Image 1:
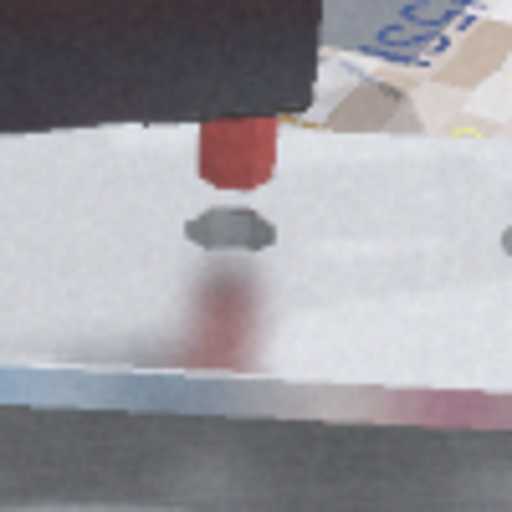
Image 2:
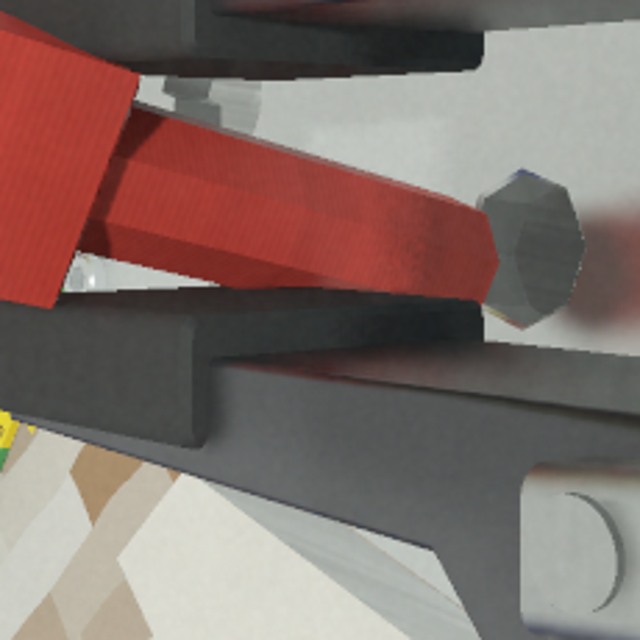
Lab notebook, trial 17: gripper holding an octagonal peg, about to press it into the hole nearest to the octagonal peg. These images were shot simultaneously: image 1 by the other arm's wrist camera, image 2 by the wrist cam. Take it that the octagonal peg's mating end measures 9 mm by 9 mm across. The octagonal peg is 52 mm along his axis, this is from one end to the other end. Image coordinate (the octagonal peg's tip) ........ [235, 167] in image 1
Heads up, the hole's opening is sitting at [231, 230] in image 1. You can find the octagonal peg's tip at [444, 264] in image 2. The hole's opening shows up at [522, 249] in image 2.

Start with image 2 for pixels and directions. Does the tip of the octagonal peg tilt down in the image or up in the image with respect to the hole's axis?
down
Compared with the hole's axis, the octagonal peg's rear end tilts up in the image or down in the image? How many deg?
up, 7.1 degrees
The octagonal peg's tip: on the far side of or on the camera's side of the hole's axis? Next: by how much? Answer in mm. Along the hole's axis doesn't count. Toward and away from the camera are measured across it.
far side, 0.5 mm
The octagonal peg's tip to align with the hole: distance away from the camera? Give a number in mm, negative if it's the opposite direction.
-0.5
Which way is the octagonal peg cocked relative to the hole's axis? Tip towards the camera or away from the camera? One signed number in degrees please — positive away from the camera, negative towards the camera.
2.2
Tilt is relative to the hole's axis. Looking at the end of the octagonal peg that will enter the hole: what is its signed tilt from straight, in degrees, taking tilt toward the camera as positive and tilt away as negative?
-2.2°
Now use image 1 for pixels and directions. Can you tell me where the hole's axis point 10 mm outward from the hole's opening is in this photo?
[236, 155]
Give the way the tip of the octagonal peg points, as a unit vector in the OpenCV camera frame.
[0.00, 0.73, 0.69]
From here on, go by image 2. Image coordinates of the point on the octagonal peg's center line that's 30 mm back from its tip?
[119, 177]
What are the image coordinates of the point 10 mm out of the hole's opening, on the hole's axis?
[426, 240]
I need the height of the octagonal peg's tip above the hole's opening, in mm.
7.5 mm
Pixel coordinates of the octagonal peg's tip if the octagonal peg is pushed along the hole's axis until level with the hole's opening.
[515, 270]
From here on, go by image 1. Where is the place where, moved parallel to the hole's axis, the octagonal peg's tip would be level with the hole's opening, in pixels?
[231, 223]
